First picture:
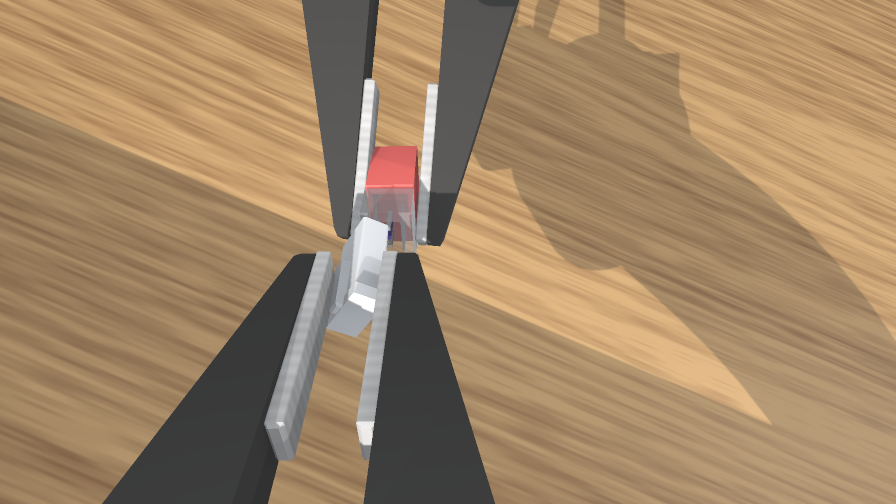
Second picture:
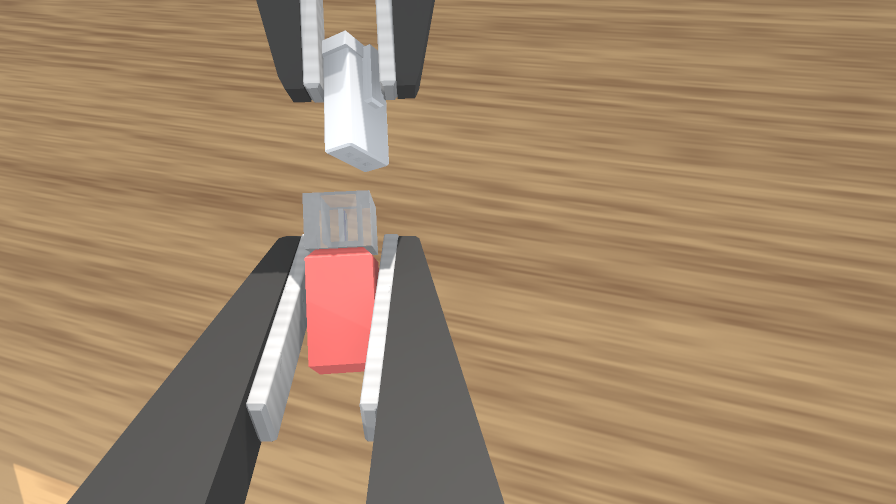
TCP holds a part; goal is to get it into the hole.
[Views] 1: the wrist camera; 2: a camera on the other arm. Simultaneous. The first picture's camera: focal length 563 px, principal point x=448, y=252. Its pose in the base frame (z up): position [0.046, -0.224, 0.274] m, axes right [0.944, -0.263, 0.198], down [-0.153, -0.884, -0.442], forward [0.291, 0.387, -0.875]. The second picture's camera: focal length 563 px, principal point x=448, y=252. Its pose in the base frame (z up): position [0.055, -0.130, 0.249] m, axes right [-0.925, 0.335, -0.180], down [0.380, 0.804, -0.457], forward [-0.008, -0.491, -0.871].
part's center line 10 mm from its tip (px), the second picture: x=356, y=93
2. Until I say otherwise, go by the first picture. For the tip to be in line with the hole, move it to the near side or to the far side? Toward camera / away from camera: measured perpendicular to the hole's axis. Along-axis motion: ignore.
far side
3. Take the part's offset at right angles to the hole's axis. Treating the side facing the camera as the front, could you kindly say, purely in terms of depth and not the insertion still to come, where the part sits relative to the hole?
In front of it
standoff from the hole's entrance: 5 mm
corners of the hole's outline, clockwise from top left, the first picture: x=372, y=222, x=400, y=221, x=403, y=262, x=377, y=262
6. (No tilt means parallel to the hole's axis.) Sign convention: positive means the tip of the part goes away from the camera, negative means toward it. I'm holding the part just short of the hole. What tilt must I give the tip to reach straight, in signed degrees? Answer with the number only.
8
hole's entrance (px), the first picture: x=388, y=242
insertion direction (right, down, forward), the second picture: [0.06, 0.99, -0.09]
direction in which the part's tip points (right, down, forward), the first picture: [0.00, -0.75, 0.66]
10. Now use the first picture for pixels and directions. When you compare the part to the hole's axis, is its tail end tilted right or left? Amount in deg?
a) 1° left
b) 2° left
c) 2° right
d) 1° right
c
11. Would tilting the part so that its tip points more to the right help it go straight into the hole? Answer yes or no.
yes
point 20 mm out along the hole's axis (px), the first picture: x=377, y=326
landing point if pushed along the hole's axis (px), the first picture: x=368, y=219
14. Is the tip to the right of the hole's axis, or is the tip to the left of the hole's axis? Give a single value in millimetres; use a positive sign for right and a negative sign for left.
-4
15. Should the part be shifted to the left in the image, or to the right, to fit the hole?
It should be shifted to the right.
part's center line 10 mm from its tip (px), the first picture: x=359, y=283
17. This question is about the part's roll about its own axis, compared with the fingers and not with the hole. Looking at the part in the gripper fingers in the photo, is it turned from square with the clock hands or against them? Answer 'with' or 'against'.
with
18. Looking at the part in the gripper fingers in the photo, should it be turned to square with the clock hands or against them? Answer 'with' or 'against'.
against
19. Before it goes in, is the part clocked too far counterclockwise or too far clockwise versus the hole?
clockwise
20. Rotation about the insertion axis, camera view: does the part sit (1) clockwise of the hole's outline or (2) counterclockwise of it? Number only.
1
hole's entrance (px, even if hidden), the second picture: x=342, y=201
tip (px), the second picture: x=358, y=159
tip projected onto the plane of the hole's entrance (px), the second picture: x=359, y=192
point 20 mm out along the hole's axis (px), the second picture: x=336, y=68
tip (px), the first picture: x=365, y=236
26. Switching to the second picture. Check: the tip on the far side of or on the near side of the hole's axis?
near side
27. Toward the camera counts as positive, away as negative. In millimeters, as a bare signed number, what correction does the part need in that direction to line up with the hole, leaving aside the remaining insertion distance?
-6
